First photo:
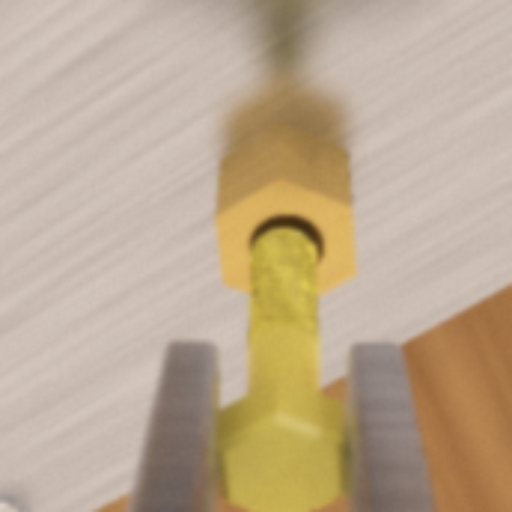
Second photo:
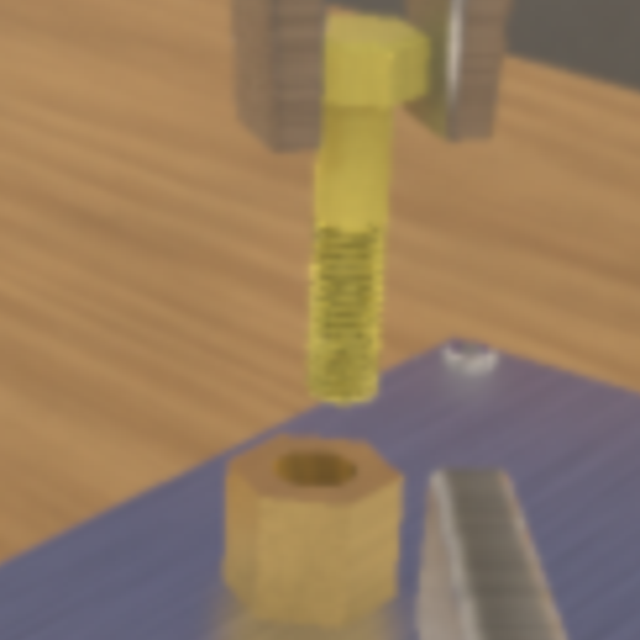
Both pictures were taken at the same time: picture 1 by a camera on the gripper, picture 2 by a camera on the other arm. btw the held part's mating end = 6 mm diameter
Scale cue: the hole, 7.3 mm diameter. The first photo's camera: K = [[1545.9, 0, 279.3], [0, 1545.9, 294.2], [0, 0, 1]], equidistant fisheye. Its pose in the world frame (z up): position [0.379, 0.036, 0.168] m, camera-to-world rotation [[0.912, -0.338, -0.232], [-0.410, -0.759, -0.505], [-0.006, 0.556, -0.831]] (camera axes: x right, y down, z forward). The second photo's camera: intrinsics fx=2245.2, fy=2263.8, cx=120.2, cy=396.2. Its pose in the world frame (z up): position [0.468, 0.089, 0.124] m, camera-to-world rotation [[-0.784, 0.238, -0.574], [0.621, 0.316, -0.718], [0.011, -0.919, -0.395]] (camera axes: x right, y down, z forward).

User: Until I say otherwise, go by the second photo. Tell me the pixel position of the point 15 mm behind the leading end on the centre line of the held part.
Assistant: (350, 214)
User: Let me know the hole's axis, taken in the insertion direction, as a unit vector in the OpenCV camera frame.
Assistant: [-0.01, 0.92, 0.39]
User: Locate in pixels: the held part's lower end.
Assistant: (341, 390)
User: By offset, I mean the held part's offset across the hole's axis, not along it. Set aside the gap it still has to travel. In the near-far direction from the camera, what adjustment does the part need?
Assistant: Move it farther from the camera.
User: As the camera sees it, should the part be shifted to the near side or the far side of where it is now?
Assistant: the far side
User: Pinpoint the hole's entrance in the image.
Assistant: (314, 469)
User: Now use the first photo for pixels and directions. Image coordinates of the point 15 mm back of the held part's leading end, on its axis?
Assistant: (283, 355)
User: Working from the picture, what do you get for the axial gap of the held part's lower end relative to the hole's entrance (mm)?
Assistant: 9.2
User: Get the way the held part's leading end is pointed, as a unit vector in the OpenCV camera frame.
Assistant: [0.01, -0.55, 0.83]
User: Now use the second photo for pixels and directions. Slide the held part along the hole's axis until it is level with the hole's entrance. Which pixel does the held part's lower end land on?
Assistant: (335, 492)
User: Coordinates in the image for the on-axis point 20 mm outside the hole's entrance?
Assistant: (325, 245)
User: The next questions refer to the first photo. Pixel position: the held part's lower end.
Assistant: (284, 256)
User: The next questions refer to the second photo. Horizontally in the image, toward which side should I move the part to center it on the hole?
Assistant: The left.
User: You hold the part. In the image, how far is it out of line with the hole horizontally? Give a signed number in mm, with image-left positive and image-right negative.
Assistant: -1.9 mm
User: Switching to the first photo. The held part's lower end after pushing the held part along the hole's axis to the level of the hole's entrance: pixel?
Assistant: (284, 203)
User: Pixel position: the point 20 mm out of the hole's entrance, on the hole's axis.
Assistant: (286, 372)
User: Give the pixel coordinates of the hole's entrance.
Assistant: (286, 246)
